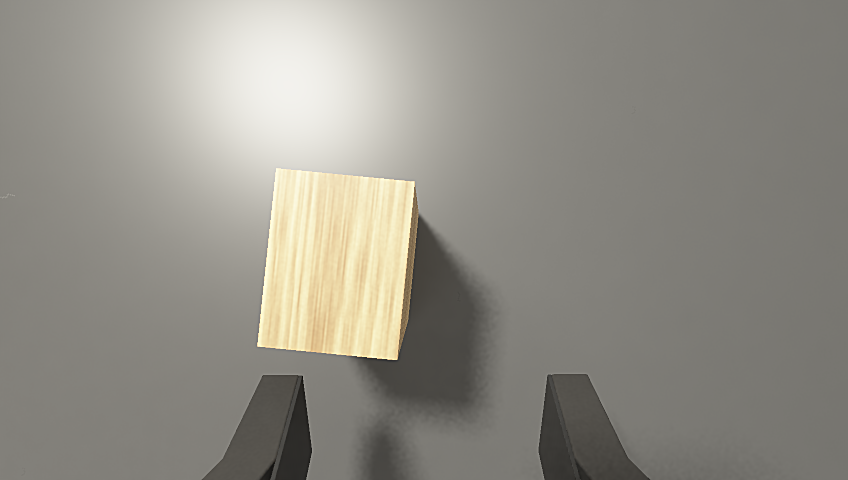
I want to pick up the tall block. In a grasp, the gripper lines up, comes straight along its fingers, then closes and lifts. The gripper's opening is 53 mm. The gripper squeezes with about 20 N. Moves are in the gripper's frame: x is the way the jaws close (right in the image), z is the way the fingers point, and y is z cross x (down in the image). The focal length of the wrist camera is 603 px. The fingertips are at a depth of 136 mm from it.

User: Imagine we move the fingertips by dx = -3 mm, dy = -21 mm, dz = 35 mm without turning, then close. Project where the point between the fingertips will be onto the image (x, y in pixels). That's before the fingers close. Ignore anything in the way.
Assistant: (413, 255)

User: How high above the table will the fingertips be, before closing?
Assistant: 40 mm

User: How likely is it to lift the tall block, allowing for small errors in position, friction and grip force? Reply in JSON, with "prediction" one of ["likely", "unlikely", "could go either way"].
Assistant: {"prediction": "unlikely"}
